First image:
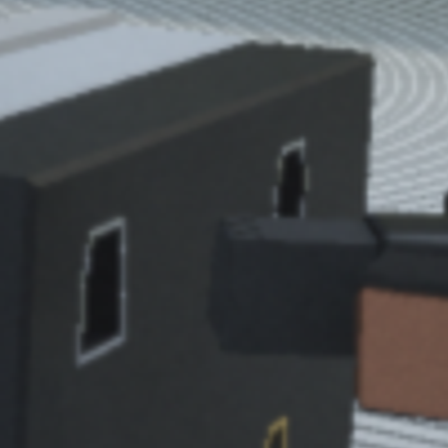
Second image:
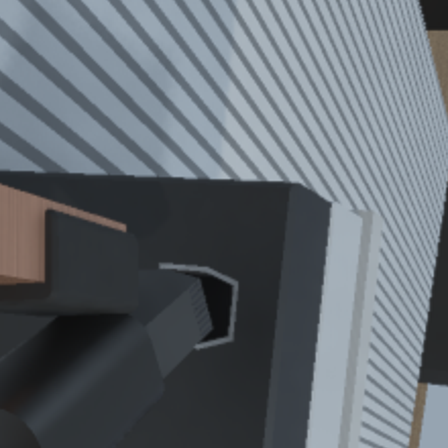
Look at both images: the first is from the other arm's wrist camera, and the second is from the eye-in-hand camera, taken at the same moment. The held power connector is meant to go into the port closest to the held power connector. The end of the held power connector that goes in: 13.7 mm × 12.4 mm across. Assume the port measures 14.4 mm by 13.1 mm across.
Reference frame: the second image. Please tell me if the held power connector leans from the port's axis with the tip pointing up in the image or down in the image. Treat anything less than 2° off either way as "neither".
Up

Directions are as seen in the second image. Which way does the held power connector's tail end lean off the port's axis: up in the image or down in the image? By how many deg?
Down, 28.7°

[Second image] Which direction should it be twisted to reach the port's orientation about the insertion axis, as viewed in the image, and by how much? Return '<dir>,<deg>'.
clockwise,7.3

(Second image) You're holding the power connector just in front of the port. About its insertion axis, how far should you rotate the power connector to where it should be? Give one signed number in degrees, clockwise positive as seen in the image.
+7.3°

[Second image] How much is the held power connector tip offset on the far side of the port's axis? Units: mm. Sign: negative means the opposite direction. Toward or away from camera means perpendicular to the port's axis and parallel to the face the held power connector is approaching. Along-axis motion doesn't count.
-2.9

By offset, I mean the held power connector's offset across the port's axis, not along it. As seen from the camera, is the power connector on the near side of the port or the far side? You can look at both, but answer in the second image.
near

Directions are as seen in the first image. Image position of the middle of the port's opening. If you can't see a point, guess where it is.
[103, 289]

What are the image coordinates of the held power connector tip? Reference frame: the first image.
[219, 280]

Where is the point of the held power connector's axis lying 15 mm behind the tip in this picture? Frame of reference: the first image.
[343, 285]

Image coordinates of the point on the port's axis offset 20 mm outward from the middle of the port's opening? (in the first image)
[260, 309]

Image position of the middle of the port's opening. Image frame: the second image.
[195, 307]

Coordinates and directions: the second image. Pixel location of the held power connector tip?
[170, 304]

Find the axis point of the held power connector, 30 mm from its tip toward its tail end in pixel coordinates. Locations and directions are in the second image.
[59, 401]

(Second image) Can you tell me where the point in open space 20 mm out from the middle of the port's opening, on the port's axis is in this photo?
[137, 300]

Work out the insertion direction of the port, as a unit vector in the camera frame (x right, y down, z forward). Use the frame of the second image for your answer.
[0.33, 0.00, 0.94]

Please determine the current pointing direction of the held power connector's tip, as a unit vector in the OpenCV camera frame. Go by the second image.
[0.36, -0.48, 0.80]

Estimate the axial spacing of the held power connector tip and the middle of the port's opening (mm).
14.7 mm

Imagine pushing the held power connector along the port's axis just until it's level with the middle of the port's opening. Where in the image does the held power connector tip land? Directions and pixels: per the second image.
[209, 308]

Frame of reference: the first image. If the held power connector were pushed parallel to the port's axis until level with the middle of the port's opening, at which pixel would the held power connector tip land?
[104, 266]

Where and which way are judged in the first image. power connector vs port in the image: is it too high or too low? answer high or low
high

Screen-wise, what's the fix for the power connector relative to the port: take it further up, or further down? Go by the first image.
Take it further down on the screen.
